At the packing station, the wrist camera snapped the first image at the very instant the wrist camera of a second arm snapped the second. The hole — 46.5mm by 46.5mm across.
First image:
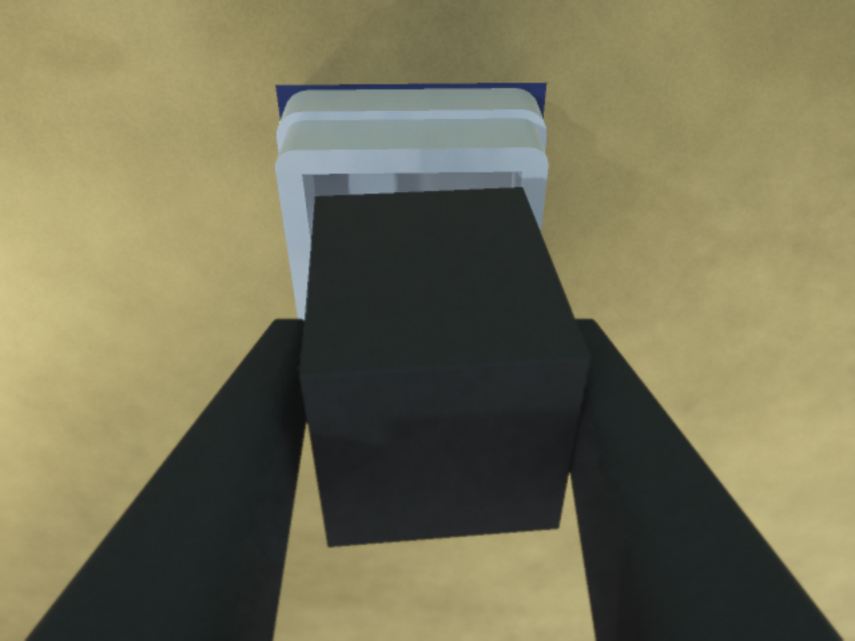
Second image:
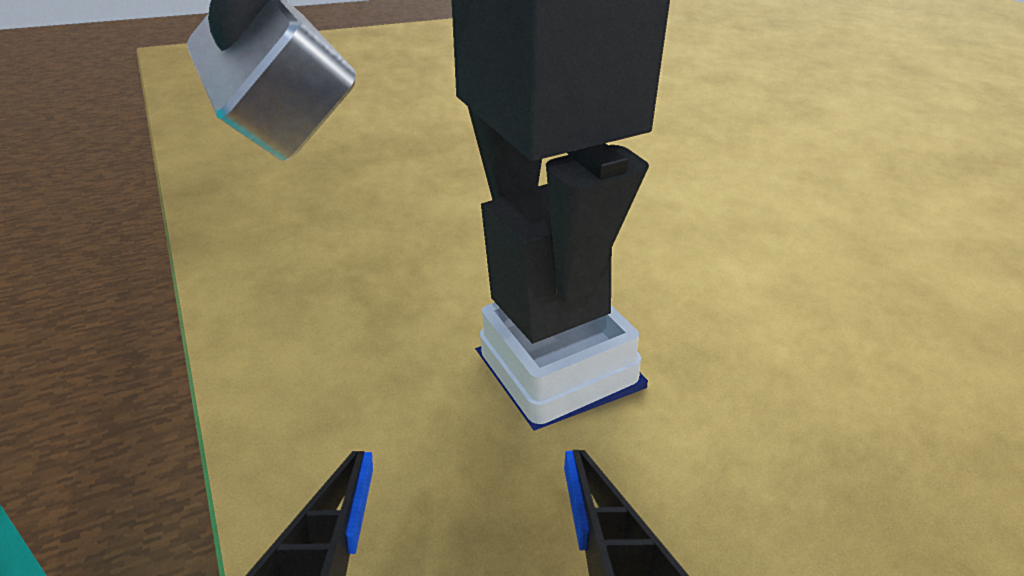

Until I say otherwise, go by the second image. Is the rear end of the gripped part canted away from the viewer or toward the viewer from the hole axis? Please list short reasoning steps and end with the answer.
Leading end at (549, 306)
50 mm back along its center line: (544, 212)
If it were straight, that would be at (548, 215)
The difference has a component of 3.6 px away from the viewer
At about 1.23 px/mm, that's 3.6 / 1.23 = 2.9 mm
Its rear end leans asin(2.9 / 50) = 3° that way, so its leading end points toward the viewer
So: away
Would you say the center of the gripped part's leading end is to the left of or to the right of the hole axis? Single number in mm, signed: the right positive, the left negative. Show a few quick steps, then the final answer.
Leading end at (549, 306), hole at (558, 321)
Gap along the axis ≈ 10.0 mm
Pushed straight in, it lands at (549, 322)
Its miss has a component of 8.3 px to the left
Scale that way ≈ 2.08 px/mm
Offset = 8.3 / 2.08 = 4.0 mm
So: -4.0
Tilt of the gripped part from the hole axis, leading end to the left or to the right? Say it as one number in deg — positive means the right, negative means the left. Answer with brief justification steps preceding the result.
Leading end at (549, 306)
50 mm back along its center line: (544, 212)
If it were straight, that would be at (548, 215)
The difference has a component of 3.4 px to the left
At about 2.34 px/mm, that's 3.4 / 2.34 = 1.5 mm
Its rear end leans asin(1.5 / 50) = 2° that way, so its leading end points to the right
So: 2
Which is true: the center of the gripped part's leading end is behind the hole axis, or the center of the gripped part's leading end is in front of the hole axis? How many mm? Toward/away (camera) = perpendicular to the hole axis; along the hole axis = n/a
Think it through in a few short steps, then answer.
The second image: leading end at (549, 306), hole at (558, 321)
The first image: leading end at (421, 275), hole at (414, 264)
Let g be the gap along the axis, d the offset away from the second image's camera, and s the offset to the right in the second image
s ≈ -4.0 mm
In the second image it looks 7.2 mm out along the axis: 0.76 g + 0.65 d + 0.01 s = 7.2
In the first image it looks 1.4 mm across the axis (right is positive): 0.87 d - 0.49 s = 1.4
Solving: g = 10.1 mm, d = -0.6 mm
So: in front, 0.6 mm
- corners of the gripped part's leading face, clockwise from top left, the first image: (315, 195), (522, 186), (509, 342), (333, 352)
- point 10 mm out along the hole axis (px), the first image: (414, 289)
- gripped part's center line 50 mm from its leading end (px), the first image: (444, 454)
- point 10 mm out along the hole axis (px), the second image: (557, 305)
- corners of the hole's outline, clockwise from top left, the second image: (493, 310), (573, 281), (626, 332), (539, 368)
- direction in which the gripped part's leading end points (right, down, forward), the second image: [0.07, 0.82, 0.56]
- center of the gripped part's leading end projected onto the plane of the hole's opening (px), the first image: (420, 250)
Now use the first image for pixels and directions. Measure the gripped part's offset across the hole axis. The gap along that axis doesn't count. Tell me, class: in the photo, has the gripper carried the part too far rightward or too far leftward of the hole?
It has carried it too far rightward.
